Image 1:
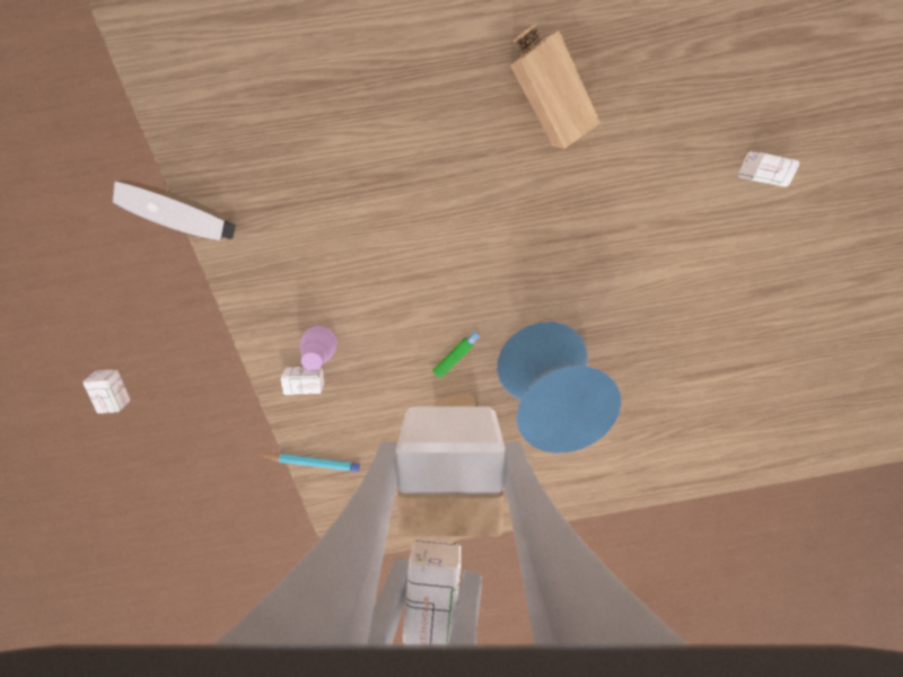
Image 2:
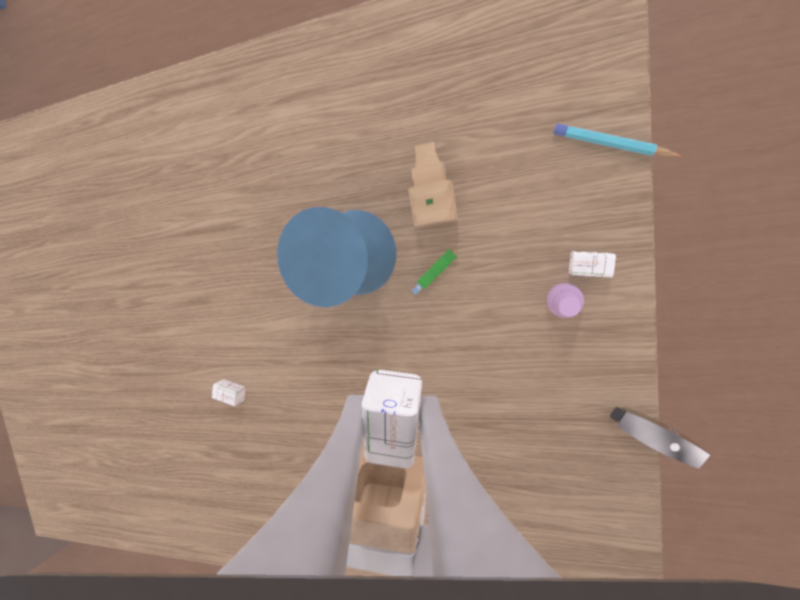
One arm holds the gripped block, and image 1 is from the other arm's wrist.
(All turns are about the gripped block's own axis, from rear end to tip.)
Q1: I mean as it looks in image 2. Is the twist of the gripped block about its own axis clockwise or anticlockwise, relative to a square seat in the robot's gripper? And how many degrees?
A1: 9 degrees clockwise
